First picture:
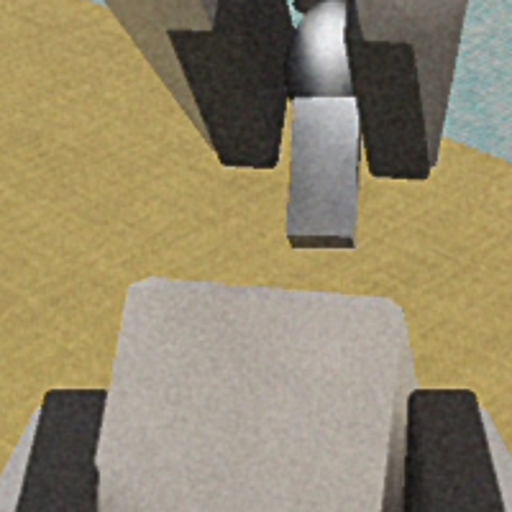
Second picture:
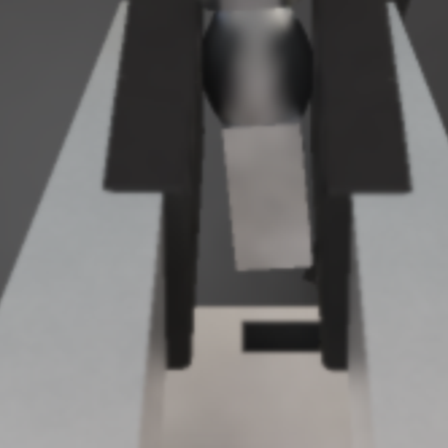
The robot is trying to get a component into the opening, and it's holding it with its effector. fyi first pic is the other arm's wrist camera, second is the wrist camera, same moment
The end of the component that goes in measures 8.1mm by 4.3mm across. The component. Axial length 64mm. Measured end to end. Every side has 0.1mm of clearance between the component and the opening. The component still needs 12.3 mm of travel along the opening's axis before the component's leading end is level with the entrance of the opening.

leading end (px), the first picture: (321, 242)
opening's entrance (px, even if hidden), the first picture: (317, 344)
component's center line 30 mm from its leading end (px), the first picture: (332, 22)
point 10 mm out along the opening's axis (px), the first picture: (327, 265)
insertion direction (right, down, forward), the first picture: [-0.14, 0.92, -0.36]
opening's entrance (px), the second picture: (281, 336)
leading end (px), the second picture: (274, 256)
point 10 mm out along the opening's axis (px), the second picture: (282, 263)
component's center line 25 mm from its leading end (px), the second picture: (256, 59)
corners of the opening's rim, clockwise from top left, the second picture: (244, 322), (318, 322), (319, 351), (244, 350)
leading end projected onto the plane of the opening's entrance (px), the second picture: (273, 346)
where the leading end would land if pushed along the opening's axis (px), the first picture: (307, 339)
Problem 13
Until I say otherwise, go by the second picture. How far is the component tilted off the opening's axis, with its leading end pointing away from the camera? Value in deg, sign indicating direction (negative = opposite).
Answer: 0
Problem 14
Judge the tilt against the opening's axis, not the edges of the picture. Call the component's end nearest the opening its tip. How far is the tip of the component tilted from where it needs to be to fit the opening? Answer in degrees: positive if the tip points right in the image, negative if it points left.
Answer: +5°
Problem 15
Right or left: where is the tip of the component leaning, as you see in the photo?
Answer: right
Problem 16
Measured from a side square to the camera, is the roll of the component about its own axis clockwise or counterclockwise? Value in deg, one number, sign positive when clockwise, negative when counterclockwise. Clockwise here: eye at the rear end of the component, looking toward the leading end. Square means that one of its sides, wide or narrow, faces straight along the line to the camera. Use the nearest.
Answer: 3
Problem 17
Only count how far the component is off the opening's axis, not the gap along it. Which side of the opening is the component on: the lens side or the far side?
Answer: the lens side
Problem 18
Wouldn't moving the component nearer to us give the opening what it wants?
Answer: No
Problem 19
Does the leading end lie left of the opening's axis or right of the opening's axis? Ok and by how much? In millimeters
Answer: left, 0.9 mm
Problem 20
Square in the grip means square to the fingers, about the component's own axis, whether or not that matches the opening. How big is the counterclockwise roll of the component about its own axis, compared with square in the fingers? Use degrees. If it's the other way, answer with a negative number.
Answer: 0
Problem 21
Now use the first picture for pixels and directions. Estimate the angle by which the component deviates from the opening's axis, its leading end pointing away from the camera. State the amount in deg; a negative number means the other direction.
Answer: -1
